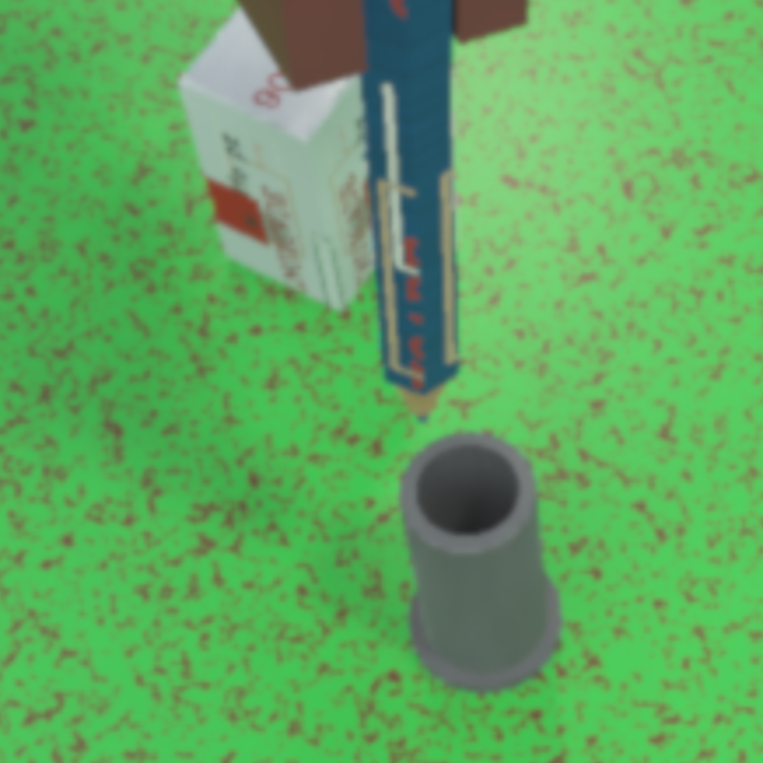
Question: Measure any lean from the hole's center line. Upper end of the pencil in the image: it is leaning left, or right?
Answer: right

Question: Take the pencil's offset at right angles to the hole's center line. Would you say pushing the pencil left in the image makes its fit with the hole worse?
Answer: Yes

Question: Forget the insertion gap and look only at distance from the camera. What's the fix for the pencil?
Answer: Move it toward the camera.

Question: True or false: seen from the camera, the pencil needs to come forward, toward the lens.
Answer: True

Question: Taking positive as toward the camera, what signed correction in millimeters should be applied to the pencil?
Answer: +3.6 mm
